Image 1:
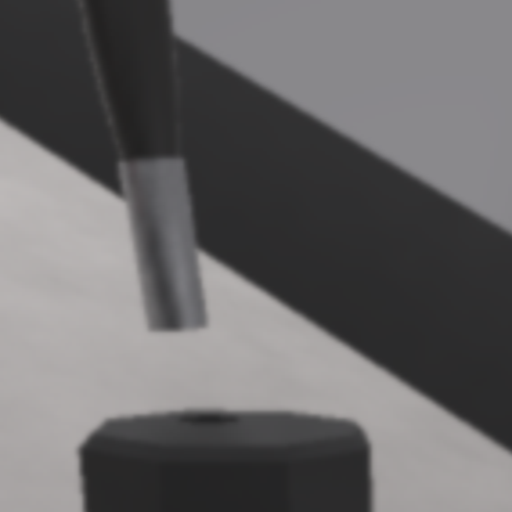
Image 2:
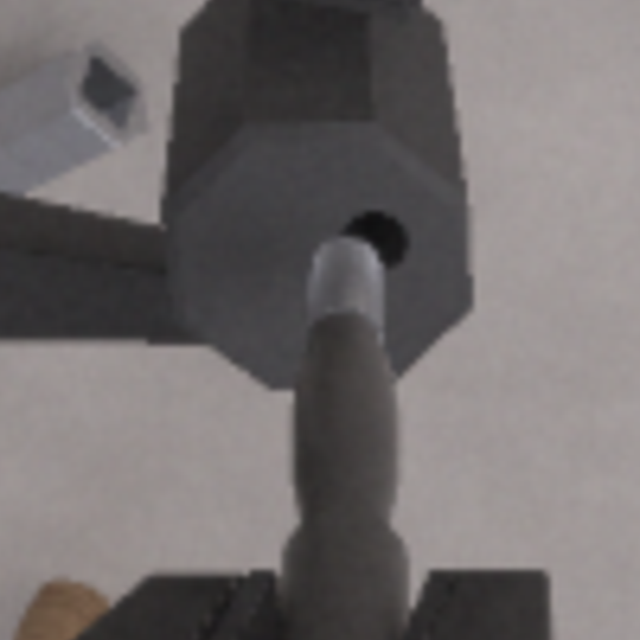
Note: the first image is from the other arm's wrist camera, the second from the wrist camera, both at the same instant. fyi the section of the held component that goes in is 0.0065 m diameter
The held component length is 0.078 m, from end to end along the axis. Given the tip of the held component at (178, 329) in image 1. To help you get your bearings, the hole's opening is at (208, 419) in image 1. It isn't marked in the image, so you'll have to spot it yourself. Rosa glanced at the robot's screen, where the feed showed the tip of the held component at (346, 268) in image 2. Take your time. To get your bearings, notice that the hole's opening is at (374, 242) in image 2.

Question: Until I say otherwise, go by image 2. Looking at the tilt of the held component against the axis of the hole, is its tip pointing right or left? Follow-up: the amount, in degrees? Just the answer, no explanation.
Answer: 1° right
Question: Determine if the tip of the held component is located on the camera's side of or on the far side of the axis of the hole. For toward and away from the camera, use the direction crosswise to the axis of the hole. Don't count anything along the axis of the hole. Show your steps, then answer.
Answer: Image 2: tip at (346, 268), hole at (374, 242)
Image 1: tip at (178, 329), hole at (208, 419)
Let g be the gap along the axis, d the offset away from image 2's camera, and s the offset to the right in image 2
s ≈ -2.9 mm
In image 2 it looks 2.4 mm out along the axis: 0.45 g + 0.89 d + 0.01 s = 2.4
In image 1 it looks 9.7 mm out along the axis: 0.99 g - 0.01 d + 0.13 s = 9.7
Solving: g = 10.2 mm, d = -2.4 mm
Final answer: Camera's side
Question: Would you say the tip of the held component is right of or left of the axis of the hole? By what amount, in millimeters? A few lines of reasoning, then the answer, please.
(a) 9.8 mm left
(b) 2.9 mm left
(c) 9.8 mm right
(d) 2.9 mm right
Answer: Tip at (346, 268), hole at (374, 242)
Gap along the axis ≈ 10.1 mm
Pushed straight in, it lands at (344, 221)
Its miss has a component of 29.1 px left
Scale that way ≈ 10.04 px/mm
Offset = 29.1 / 10.04 = 2.9 mm
Final answer: b
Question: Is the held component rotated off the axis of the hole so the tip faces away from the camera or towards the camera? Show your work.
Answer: Tip at (346, 268)
50 mm back along its center line: (345, 511)
If it were straight, that would be at (357, 563)
The difference has a component of 50.5 px towards the camera
At about 10.48 px/mm, that's 50.5 / 10.48 = 4.8 mm
Its back end leans asin(4.8 / 50) = 6° that way, so its tip points away from the camera
Final answer: Away
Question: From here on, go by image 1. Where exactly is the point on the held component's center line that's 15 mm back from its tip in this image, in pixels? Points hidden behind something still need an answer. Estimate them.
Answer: (154, 181)
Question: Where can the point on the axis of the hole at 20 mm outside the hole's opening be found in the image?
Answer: (198, 233)
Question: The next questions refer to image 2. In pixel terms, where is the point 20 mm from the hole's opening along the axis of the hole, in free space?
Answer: (380, 339)
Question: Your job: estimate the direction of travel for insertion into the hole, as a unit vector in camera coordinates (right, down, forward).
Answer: [-0.19, -0.57, 0.80]
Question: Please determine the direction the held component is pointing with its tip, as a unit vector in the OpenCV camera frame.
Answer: [-0.18, -0.49, 0.85]
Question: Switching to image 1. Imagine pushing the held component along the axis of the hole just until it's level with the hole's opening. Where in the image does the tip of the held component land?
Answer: (184, 422)
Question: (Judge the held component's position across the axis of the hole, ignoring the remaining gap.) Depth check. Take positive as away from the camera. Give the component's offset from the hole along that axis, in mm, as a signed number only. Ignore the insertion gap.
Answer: -2.6
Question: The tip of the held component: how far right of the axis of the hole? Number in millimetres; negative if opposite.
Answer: -2.7
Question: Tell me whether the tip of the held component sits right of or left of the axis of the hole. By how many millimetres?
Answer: 2.7 mm left
